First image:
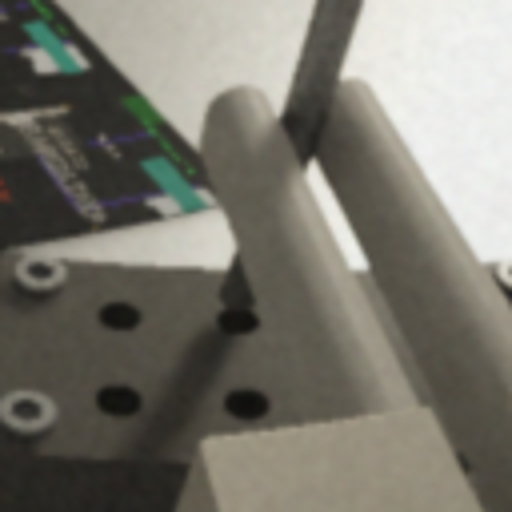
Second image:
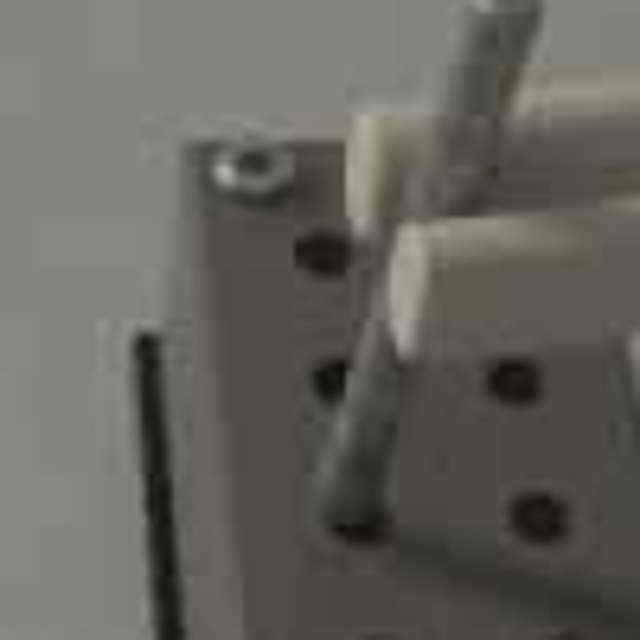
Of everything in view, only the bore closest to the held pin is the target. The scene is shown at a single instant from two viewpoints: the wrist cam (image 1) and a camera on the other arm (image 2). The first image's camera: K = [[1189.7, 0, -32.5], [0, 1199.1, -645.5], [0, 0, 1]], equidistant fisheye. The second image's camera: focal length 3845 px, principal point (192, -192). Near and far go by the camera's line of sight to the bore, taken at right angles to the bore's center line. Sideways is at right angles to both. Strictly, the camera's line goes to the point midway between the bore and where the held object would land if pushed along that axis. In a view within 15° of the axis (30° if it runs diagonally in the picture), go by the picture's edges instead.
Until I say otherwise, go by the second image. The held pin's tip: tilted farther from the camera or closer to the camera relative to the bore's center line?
Closer

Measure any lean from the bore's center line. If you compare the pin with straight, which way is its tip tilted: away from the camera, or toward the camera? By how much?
Toward the camera, 3 degrees

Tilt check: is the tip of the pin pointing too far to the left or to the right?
left

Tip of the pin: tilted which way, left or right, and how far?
7° to the left
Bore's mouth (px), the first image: (238, 320)
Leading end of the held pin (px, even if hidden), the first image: (237, 298)
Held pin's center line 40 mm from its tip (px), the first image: (324, 51)
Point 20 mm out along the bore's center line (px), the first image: (273, 197)
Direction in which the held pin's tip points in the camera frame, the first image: [-0.09, 0.98, 0.15]
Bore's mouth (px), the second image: (361, 519)
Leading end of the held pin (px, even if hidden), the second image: (343, 502)
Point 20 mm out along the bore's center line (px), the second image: (389, 331)
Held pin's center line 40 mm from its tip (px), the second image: (476, 98)
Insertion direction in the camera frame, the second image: [-0.07, 0.77, 0.63]
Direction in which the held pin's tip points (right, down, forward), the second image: [-0.20, 0.78, 0.60]
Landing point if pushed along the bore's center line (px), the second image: (340, 523)
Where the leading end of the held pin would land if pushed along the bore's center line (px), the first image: (233, 311)

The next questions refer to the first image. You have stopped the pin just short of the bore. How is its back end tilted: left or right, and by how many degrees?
Right, 3°
